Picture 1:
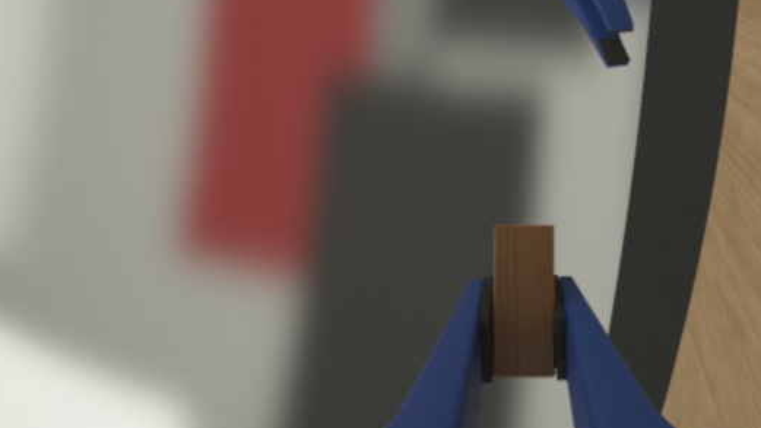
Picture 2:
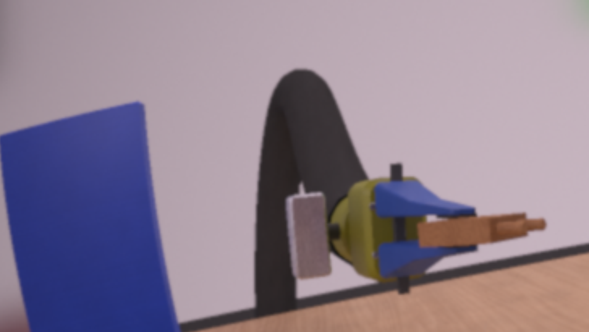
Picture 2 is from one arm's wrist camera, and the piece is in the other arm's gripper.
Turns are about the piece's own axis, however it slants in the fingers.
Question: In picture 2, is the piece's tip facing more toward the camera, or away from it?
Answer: toward
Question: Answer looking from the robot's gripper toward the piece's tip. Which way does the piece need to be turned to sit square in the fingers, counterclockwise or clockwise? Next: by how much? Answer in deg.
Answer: 1.9° counterclockwise
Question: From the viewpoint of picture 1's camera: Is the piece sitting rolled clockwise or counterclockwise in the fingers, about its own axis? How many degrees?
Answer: 1.9° clockwise
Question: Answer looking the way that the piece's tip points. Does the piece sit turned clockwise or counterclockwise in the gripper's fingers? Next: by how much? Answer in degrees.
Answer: 1.9° clockwise
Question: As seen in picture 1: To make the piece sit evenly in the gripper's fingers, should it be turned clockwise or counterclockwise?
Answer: counterclockwise
